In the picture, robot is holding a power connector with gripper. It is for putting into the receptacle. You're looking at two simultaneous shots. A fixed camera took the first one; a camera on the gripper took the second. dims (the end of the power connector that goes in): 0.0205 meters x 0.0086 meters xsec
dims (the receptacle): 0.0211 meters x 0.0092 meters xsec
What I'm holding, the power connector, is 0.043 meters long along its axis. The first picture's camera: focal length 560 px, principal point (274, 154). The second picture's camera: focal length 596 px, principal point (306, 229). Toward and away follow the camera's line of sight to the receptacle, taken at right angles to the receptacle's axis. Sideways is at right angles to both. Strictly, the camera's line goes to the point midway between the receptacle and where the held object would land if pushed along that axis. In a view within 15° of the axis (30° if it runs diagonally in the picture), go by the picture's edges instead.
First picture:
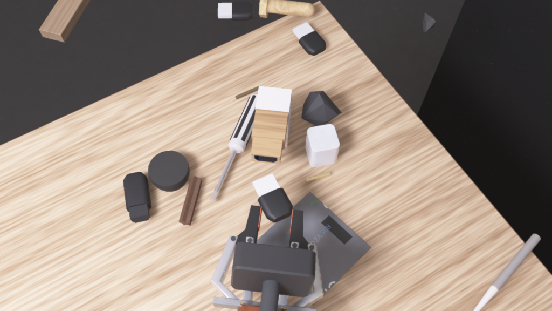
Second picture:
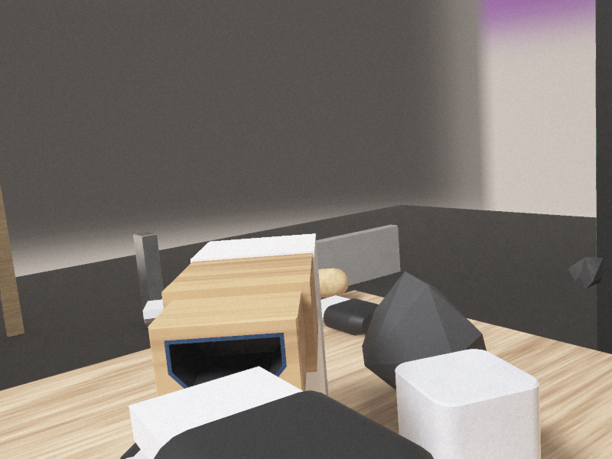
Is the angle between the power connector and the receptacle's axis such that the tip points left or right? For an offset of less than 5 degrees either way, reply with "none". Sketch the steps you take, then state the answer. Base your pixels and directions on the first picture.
Tip at (262, 179)
30 mm back along its center line: (276, 205)
If it were straight, that would be at (258, 208)
The difference has a component of 17.5 px right
At about 1.09 px/mm, that's 17.5 / 1.09 = 16.1 mm
Its tail end leans asin(16.1 / 30) = 32° that way, so its tip points left
Final answer: Left
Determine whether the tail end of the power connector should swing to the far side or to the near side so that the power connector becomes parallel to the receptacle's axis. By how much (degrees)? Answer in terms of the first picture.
Far side, 6 degrees
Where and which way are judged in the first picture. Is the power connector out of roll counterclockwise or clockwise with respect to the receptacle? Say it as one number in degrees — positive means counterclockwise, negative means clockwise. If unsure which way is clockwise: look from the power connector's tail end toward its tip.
1
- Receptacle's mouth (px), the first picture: (265, 159)
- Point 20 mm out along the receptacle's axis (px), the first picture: (262, 177)
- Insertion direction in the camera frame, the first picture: [0.12, -0.87, 0.48]
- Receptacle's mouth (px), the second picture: (226, 363)
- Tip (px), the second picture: (200, 411)
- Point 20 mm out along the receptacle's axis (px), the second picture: (205, 413)
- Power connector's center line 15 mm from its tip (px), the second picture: (242, 448)
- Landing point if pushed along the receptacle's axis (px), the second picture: (225, 355)
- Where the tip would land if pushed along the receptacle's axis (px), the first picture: (265, 158)
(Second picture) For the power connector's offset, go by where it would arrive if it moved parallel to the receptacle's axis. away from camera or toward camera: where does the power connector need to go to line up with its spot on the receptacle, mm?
away from camera, 1.6 mm
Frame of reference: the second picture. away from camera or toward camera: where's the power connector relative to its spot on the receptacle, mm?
toward camera, 1.6 mm
